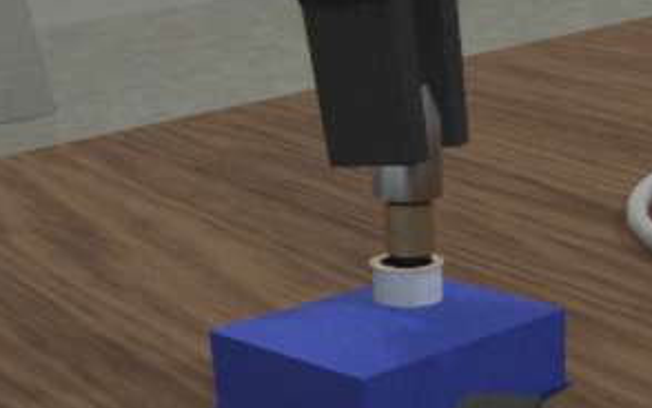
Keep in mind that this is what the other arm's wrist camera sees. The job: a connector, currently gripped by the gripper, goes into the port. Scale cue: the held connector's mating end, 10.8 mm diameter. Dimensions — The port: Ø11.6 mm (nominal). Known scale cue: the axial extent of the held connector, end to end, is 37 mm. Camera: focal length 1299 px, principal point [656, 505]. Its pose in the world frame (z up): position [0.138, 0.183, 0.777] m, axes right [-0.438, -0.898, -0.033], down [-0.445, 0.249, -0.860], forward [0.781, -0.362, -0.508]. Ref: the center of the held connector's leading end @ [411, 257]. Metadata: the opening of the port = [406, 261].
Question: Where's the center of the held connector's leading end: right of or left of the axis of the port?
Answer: Right

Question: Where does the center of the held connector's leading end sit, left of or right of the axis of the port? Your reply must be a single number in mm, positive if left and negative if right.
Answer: -1.0

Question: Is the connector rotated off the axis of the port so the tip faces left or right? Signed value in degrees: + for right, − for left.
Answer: 0

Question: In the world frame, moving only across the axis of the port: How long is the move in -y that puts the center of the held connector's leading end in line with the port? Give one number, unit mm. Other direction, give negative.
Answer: -1.6

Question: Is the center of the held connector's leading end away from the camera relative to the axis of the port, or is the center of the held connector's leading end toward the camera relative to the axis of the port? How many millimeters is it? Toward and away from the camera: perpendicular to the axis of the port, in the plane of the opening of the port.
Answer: Away, 2.5 mm

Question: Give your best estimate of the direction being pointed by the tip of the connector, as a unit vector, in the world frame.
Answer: [-0.04, 0.10, -0.99]

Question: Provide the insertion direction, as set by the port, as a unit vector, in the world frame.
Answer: [-0.05, 0.10, -0.99]

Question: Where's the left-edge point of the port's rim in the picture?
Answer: [379, 262]

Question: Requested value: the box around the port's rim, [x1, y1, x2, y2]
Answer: [379, 254, 433, 268]

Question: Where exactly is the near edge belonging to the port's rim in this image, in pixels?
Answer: [407, 268]

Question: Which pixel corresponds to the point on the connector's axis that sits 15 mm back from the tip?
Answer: [407, 189]

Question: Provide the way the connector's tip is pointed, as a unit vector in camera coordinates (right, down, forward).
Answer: [-0.04, 0.90, 0.44]

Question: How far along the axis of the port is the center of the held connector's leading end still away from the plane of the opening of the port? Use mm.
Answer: 0.2 mm

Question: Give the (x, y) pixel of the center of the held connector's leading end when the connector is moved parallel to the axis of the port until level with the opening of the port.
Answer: [411, 258]

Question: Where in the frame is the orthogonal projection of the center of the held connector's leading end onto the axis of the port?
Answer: [406, 260]
